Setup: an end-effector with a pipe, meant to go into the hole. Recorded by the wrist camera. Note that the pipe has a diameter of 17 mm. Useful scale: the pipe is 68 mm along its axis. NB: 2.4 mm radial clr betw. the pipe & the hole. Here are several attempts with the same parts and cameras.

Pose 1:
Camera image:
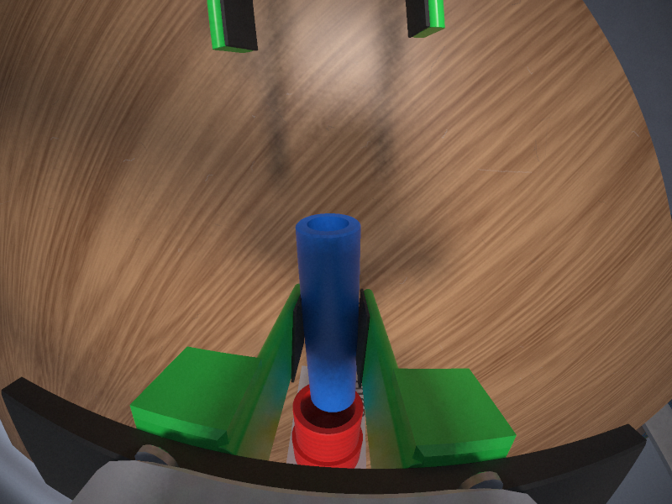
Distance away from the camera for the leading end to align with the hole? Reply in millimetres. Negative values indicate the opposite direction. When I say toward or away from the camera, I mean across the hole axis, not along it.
-1

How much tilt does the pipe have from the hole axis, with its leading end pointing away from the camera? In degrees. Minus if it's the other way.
0

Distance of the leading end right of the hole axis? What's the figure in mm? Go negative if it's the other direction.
+2

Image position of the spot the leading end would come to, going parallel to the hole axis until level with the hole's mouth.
(332, 404)

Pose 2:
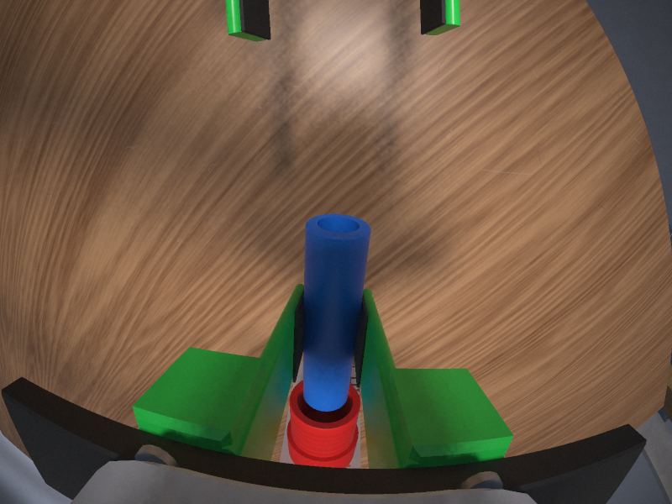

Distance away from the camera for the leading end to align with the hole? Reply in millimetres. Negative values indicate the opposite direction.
0

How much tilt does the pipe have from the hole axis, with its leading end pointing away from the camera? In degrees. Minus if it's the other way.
0

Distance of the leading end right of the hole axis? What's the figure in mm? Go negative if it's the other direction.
0

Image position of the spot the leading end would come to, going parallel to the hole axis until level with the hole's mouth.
(325, 400)

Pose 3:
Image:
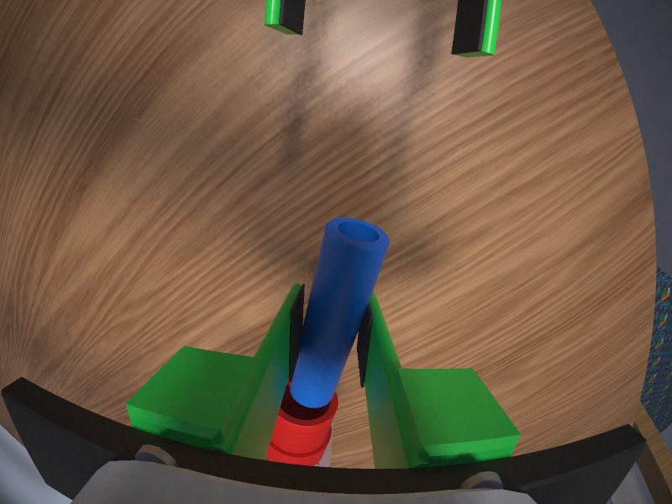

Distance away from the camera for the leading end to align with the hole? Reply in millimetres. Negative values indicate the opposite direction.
-1

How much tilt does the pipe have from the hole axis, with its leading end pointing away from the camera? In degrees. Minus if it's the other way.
+2

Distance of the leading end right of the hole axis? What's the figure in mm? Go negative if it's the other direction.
+2

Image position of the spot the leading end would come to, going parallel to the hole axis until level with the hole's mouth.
(309, 397)

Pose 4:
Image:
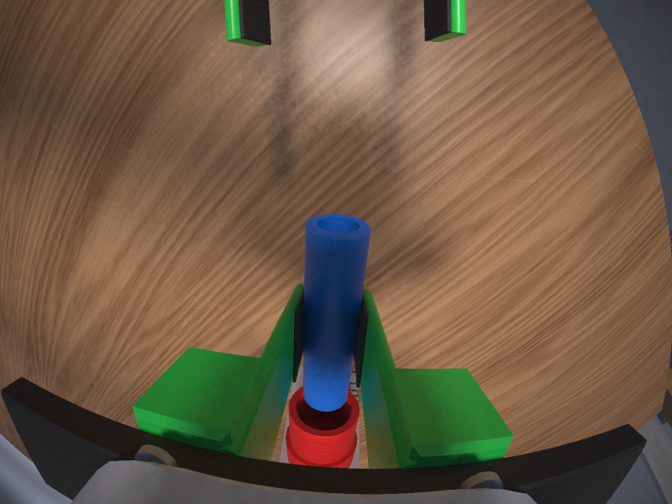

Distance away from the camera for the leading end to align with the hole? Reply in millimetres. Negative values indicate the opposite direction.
-2

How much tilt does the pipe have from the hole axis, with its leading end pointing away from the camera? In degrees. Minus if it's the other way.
0

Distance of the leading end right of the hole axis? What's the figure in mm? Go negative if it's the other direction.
0

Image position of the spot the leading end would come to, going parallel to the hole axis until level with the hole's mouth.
(324, 403)

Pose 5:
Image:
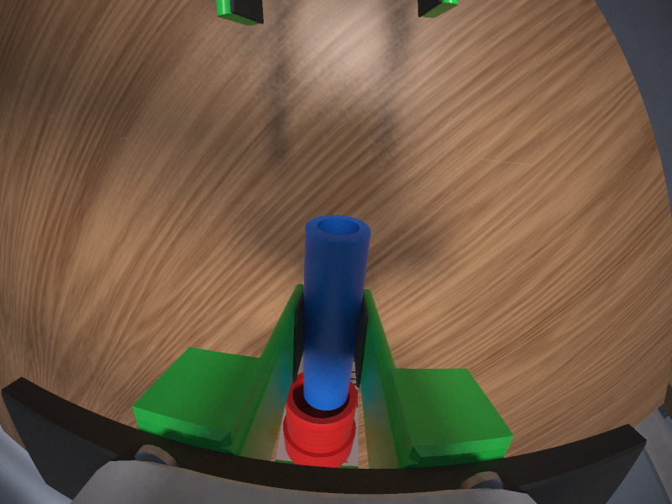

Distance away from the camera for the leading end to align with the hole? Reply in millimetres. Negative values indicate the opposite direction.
-1

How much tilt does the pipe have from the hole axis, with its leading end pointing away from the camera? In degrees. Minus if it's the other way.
0

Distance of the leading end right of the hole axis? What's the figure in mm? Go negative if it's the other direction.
+2

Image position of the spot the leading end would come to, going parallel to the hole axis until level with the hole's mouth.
(325, 392)

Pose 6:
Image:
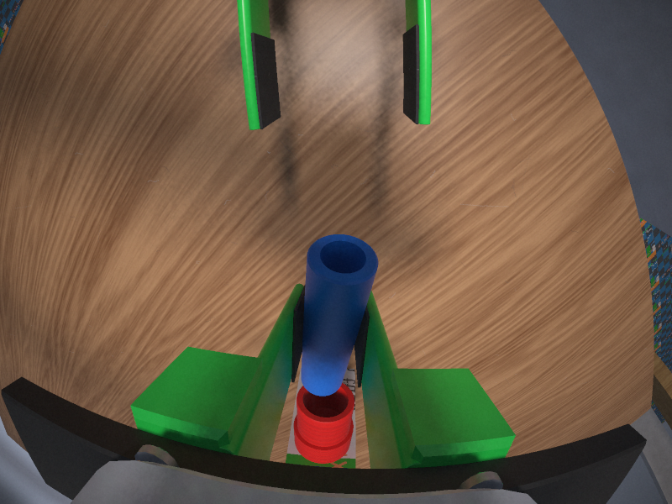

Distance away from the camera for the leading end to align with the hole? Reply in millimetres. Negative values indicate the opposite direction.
+8

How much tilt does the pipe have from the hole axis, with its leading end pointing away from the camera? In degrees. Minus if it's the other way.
+17

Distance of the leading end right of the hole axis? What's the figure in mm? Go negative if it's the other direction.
-2

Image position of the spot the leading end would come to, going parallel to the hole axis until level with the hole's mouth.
(319, 411)

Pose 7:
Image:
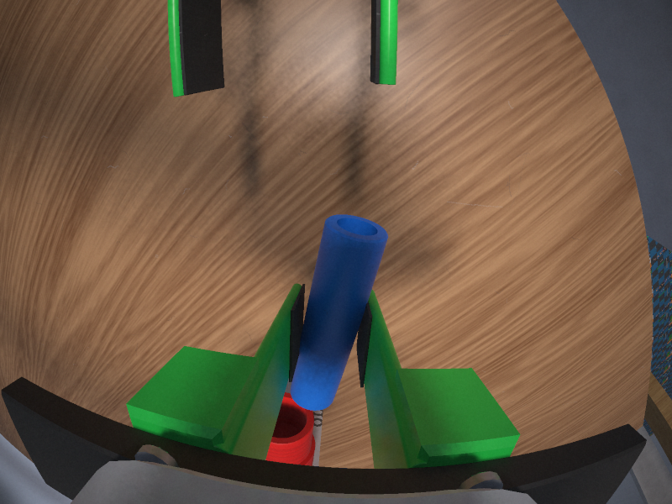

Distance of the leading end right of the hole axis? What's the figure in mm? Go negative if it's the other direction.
+12

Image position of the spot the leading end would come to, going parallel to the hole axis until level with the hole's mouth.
(309, 419)

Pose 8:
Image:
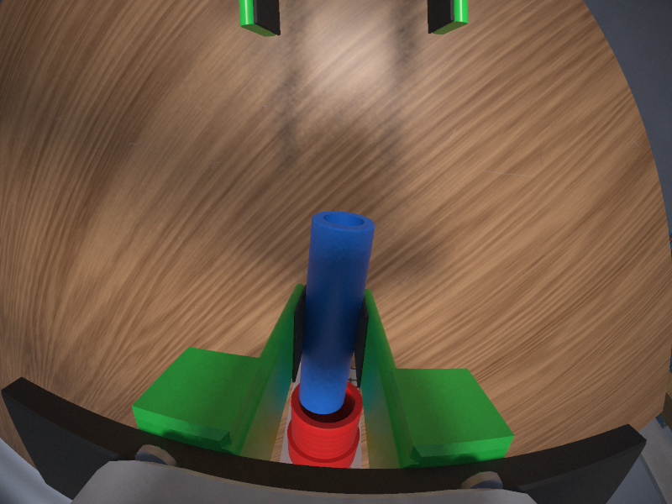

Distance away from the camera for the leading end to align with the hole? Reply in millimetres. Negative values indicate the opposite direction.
+1

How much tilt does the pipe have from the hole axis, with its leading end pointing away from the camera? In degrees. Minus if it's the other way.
-3

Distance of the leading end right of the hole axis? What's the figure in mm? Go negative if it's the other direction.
-2

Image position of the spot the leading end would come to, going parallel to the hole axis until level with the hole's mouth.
(321, 402)
